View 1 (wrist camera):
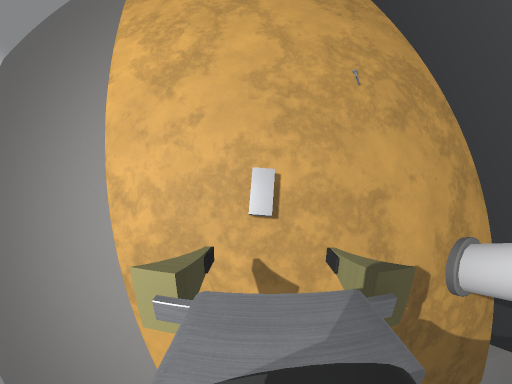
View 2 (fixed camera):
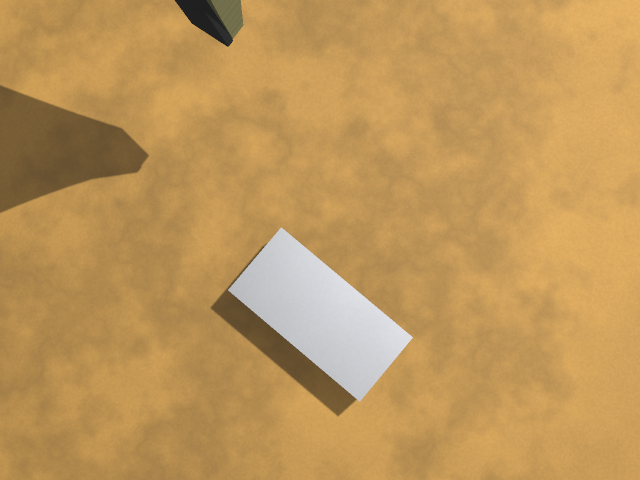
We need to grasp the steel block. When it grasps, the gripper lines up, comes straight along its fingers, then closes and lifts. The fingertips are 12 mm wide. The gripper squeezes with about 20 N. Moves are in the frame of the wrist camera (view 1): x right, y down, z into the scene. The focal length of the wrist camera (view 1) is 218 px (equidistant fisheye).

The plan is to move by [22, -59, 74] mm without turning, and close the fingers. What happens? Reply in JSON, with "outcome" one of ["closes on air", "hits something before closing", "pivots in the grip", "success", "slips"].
{"outcome": "success"}

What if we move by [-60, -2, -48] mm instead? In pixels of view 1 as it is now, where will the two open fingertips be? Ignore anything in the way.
[110, 262] and [244, 278]

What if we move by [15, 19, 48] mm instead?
[238, 258] and [324, 258]

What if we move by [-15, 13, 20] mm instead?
[202, 260] and [301, 263]

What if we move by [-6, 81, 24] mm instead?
[217, 323] and [305, 323]
